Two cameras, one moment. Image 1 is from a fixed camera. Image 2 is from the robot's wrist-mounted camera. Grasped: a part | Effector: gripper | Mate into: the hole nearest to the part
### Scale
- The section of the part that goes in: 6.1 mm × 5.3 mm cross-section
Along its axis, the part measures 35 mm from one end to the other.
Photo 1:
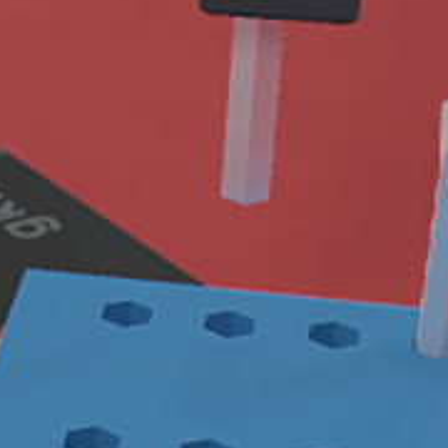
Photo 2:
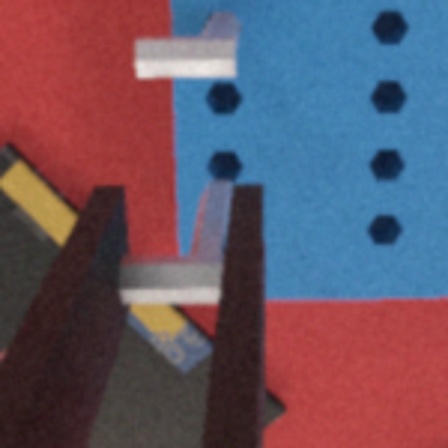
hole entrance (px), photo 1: (229, 324)
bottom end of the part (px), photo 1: (245, 194)
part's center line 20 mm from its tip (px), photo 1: (258, 30)
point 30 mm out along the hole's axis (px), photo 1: (248, 90)
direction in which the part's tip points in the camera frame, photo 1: [-0.01, 0.87, 0.49]
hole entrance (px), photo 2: (224, 166)
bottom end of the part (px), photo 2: (220, 196)
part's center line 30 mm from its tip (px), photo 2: (209, 273)
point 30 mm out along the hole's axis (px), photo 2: (215, 229)
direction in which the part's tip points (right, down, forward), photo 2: [0.03, -0.22, 0.97]
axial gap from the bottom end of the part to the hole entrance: 17 mm
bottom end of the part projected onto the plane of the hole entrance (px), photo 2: (225, 163)
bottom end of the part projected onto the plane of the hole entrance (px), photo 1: (234, 324)

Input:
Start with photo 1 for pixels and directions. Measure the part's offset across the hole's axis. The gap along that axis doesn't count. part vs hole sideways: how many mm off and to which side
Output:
1 mm, right

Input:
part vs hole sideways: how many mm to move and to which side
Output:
1 mm, left

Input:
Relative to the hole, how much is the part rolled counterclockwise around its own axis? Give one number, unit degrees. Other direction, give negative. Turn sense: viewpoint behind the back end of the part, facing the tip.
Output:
1

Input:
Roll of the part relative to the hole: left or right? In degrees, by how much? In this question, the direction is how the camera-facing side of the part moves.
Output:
right, 1°
